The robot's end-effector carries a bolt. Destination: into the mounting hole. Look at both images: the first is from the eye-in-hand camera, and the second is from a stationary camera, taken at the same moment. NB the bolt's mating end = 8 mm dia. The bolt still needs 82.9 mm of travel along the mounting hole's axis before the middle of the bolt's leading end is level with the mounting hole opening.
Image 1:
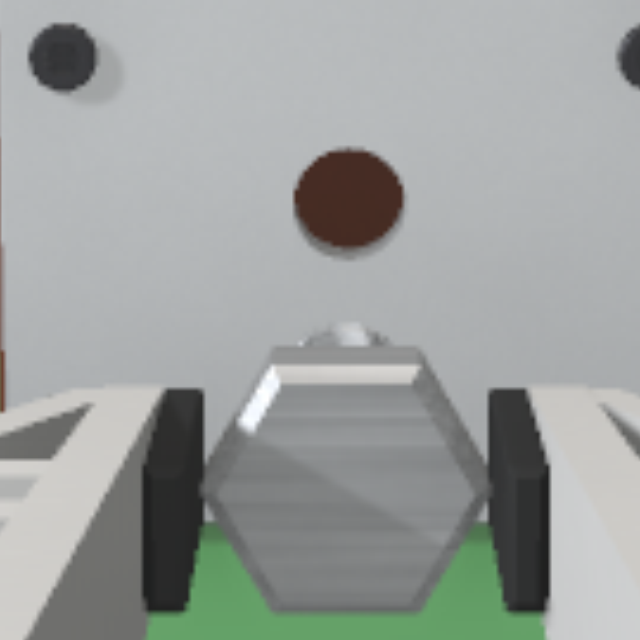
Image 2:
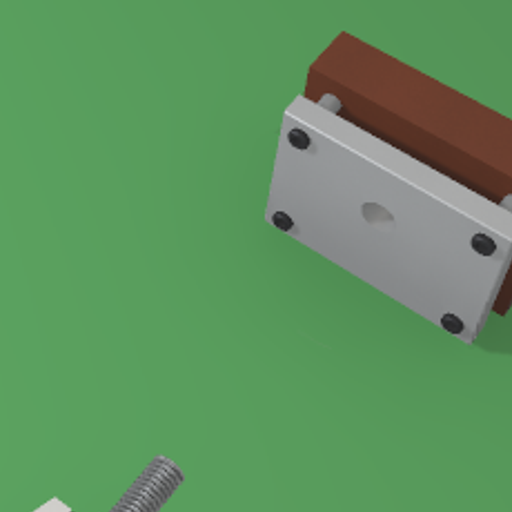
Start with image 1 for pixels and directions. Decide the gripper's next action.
It's lined up and straight, so slide it straight in.
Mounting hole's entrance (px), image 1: (349, 204)
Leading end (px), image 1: (346, 391)
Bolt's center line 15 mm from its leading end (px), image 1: (346, 447)
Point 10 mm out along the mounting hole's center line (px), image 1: (349, 220)
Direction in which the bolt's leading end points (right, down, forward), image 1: [0.00, -0.21, 0.98]
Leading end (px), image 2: (170, 467)
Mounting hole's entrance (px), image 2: (378, 217)
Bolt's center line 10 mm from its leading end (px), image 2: (141, 502)
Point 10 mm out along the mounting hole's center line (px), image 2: (356, 244)
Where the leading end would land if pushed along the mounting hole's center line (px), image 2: (377, 215)
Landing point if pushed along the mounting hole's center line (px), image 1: (344, 200)
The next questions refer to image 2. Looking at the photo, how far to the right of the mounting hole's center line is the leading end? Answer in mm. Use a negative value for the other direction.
-0.5
